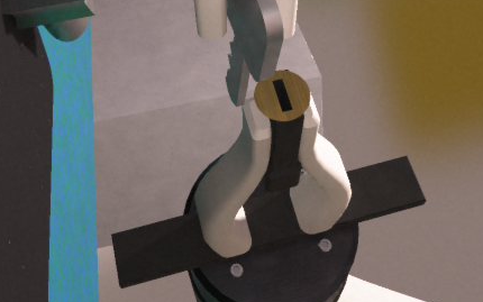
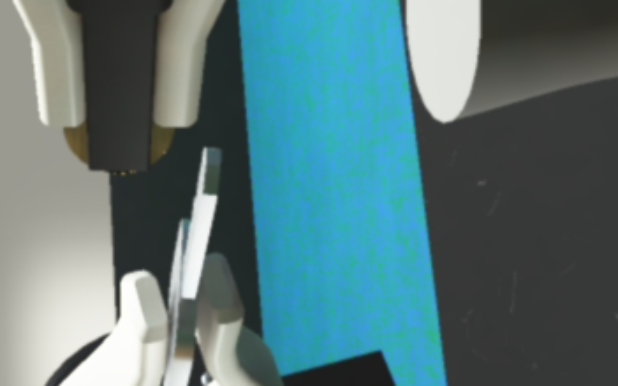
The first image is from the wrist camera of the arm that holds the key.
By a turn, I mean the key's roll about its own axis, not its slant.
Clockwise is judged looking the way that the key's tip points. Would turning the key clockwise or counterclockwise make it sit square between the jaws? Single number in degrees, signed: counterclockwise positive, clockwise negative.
-20
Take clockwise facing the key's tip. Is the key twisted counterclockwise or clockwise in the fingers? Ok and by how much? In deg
Clockwise, 20°
